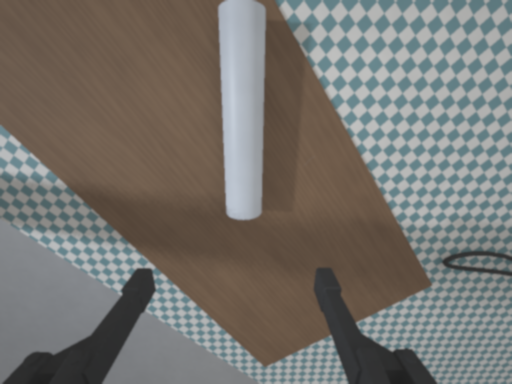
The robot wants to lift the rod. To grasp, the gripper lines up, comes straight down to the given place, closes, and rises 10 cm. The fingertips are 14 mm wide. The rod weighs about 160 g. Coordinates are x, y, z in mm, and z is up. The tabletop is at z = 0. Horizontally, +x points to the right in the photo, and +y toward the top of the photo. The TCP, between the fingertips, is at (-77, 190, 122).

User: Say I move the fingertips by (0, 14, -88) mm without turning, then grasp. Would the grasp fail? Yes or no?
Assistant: Yes
